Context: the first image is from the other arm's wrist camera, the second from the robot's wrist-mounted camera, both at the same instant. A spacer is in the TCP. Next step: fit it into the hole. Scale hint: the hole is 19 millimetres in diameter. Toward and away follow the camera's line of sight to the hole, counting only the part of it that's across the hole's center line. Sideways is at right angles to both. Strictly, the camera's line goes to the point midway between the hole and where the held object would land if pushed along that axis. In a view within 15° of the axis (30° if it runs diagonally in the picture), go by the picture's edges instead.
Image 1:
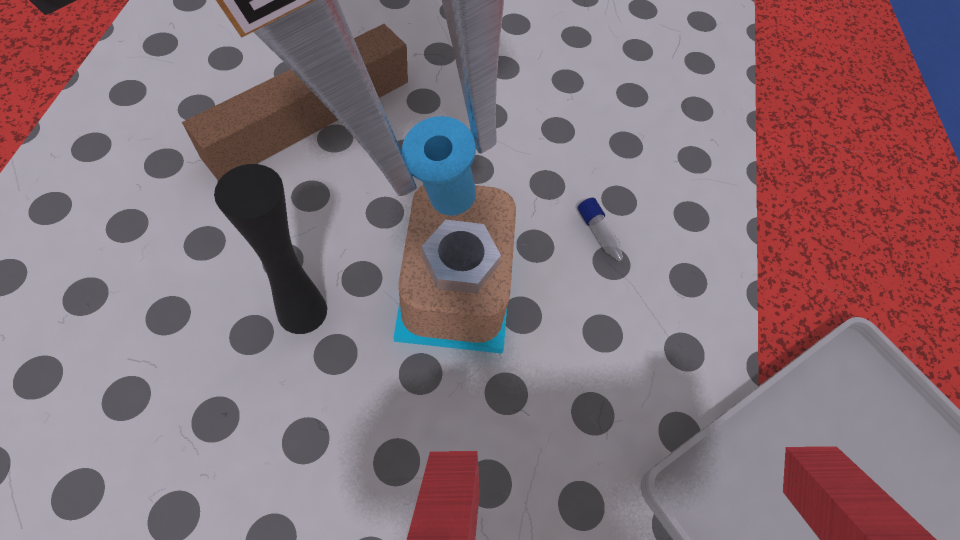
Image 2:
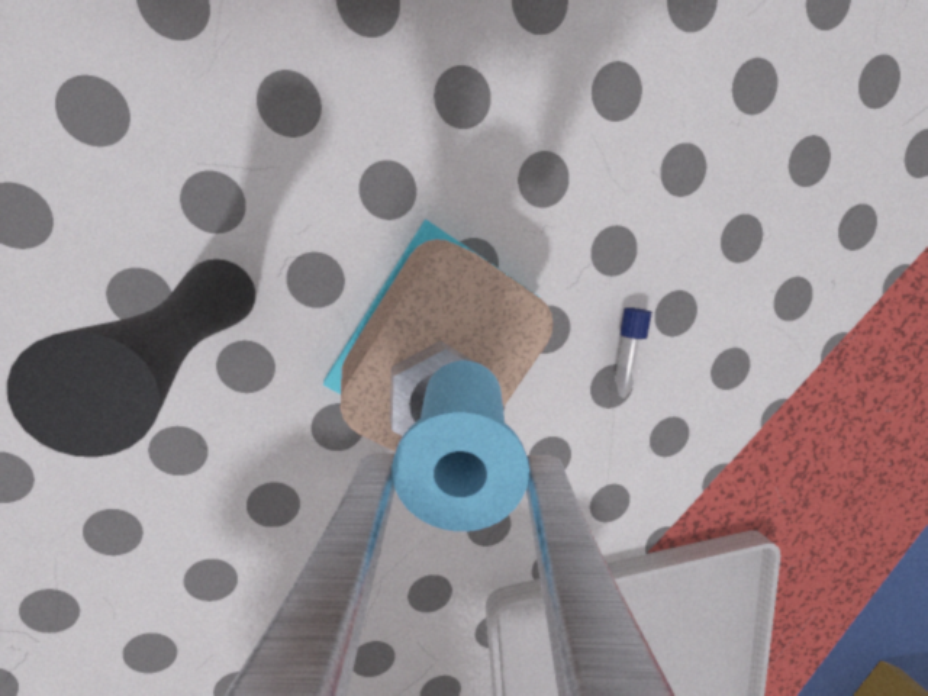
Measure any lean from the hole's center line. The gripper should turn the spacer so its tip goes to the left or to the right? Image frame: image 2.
So the tip goes to the left.

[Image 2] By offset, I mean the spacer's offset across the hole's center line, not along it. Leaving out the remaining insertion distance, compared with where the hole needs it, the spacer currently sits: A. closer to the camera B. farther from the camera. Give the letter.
A

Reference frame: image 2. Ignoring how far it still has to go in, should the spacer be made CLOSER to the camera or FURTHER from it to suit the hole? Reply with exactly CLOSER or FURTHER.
FURTHER

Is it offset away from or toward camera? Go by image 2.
Toward

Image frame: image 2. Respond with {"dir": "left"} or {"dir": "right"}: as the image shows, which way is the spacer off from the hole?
{"dir": "right"}
